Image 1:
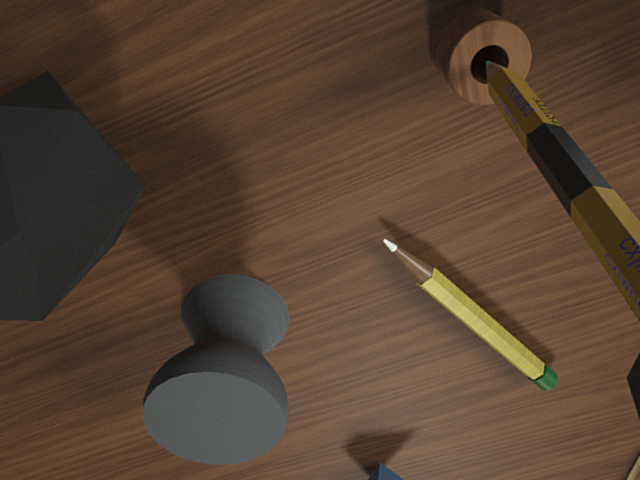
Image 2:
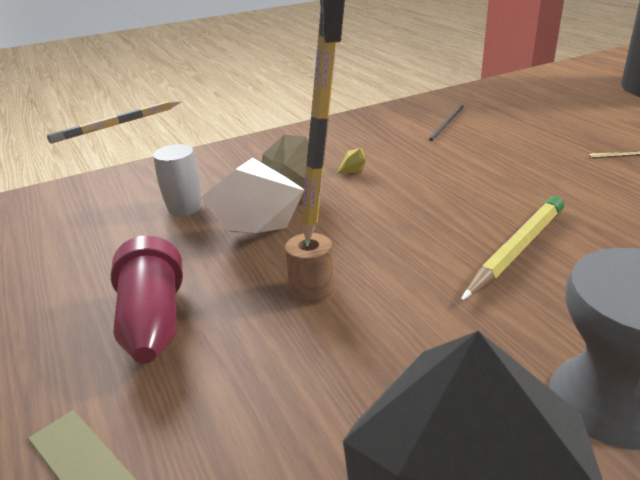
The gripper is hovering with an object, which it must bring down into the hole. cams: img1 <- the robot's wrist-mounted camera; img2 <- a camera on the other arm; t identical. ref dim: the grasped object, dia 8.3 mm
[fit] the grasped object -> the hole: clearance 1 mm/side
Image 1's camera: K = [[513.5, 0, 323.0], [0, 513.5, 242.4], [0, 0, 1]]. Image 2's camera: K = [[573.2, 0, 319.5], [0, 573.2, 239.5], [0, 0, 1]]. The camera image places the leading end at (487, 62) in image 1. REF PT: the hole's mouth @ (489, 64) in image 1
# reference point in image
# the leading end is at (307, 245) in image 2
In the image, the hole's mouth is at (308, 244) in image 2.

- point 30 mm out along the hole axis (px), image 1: (527, 97)
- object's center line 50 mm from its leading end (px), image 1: (560, 161)
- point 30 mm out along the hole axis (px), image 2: (304, 189)
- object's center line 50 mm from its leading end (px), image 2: (316, 147)
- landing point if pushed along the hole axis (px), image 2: (307, 245)
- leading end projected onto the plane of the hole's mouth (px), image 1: (487, 62)
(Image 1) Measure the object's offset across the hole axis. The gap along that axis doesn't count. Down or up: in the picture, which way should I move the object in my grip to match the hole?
down
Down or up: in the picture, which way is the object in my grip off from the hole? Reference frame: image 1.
up
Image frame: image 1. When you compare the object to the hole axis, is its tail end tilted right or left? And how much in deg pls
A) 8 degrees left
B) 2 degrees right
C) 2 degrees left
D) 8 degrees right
B
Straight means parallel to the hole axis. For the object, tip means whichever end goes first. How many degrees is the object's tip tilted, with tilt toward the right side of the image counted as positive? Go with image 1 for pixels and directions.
-2°
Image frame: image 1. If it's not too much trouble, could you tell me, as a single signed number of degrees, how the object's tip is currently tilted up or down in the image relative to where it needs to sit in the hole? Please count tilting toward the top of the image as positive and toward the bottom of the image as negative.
+9°
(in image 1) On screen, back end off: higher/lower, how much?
Lower, 9°
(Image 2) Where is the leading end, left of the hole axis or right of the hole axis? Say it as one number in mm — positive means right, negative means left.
-0.7
